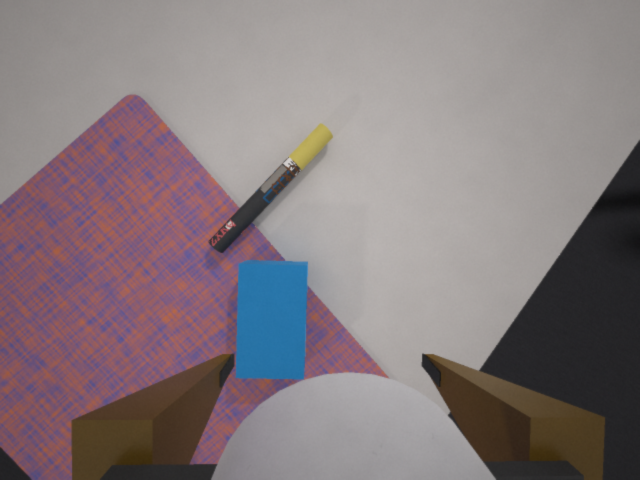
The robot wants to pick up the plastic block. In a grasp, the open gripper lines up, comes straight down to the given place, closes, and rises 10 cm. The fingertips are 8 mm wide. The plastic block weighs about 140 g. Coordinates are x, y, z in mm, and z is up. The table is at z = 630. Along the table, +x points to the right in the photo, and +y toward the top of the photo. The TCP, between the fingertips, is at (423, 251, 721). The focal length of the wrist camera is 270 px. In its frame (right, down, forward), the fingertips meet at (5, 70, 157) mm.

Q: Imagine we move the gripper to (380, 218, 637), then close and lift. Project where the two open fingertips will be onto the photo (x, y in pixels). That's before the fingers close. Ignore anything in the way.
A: (213, 352) and (336, 352)

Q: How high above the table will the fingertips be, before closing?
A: 7 mm

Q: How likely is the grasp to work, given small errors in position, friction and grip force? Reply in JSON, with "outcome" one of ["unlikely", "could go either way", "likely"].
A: {"outcome": "likely"}

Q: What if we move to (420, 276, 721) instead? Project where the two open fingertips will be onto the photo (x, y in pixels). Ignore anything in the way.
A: (228, 316) and (417, 316)

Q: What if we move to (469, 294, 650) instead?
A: (313, 269) and (441, 270)

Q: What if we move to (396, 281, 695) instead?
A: (204, 297) and (366, 298)

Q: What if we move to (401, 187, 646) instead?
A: (234, 393) and (360, 392)

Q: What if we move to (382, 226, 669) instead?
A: (200, 360) and (342, 360)

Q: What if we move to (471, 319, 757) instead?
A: (318, 244) and (560, 246)
